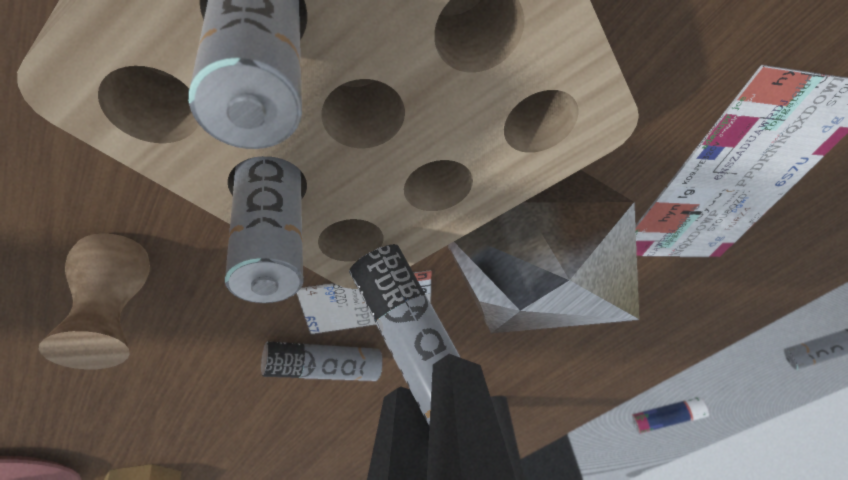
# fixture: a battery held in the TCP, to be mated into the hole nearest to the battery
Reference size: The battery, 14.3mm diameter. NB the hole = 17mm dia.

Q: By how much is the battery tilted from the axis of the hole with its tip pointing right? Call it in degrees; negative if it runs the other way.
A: -20
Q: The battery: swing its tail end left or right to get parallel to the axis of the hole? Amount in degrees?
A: 20 degrees left
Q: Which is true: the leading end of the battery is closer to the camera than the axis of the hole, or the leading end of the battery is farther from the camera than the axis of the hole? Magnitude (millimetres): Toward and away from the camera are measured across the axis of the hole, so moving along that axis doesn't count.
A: 0.9 mm farther
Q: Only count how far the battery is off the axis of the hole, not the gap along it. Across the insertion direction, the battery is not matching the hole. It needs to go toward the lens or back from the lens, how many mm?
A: Toward the lens, 0.9 mm.
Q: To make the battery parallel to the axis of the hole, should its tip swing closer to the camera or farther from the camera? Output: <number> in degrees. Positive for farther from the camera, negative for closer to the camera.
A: 22
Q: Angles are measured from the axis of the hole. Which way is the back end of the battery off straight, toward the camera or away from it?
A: Away from the camera, by 22°.
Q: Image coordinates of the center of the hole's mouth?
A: [351, 241]
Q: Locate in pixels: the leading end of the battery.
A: [373, 257]
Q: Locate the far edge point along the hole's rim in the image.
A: [354, 261]
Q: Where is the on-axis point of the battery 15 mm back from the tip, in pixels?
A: [401, 309]
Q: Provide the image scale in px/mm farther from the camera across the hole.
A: 2.5
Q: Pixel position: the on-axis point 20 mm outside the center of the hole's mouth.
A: [357, 305]
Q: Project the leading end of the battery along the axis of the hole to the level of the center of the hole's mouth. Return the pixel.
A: [371, 241]
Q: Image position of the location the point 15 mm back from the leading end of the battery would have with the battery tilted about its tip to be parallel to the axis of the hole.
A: [380, 307]
